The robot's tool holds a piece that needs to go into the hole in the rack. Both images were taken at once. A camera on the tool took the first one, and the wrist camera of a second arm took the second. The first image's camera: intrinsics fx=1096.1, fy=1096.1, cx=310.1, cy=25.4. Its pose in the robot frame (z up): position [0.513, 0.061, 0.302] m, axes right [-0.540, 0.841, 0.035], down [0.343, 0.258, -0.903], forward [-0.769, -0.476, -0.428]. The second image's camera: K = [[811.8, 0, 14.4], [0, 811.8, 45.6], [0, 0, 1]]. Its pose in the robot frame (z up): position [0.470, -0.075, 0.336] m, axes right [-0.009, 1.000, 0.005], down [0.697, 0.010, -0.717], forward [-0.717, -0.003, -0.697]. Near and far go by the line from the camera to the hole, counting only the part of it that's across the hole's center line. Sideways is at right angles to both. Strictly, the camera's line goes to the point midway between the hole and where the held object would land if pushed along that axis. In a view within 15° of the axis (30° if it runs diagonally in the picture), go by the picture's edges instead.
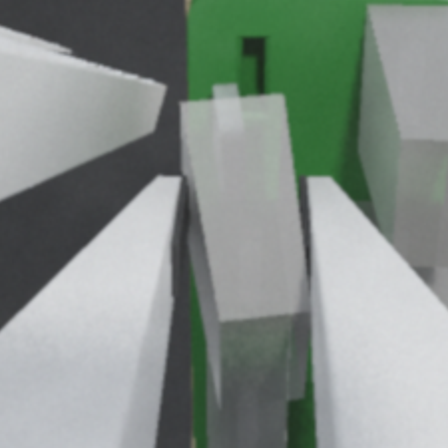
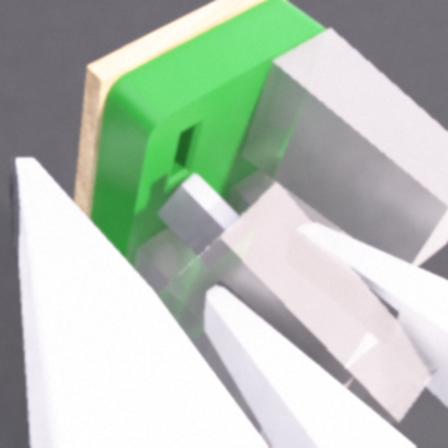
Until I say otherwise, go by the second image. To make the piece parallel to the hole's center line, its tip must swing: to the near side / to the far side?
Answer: far side

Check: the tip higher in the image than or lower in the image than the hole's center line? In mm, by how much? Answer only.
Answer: 7.1 mm lower

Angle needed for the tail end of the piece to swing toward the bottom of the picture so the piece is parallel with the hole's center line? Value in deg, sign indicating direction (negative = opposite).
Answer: -1

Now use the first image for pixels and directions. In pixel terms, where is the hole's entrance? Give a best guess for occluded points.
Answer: (253, 77)

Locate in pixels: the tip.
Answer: (224, 112)

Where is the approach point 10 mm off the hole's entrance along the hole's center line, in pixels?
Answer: (252, 104)

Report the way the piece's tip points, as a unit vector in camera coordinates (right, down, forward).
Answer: [-0.17, -0.65, 0.74]

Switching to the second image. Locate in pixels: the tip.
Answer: (175, 193)

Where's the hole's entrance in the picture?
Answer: (185, 153)

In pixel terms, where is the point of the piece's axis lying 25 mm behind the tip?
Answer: (270, 291)

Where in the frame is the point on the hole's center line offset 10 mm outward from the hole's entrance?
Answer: (220, 187)

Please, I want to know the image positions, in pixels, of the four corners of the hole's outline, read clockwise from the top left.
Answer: (182, 133), (199, 123), (187, 171), (171, 181)

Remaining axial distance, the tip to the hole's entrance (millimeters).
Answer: 3.8 mm

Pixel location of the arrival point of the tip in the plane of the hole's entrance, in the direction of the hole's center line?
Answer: (162, 180)

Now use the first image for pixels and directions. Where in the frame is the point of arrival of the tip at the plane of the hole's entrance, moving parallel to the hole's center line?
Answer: (224, 102)

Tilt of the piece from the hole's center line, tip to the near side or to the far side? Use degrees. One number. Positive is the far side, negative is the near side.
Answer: -15

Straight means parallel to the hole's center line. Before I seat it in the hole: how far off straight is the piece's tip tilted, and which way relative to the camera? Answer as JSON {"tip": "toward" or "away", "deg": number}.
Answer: {"tip": "toward", "deg": 15}
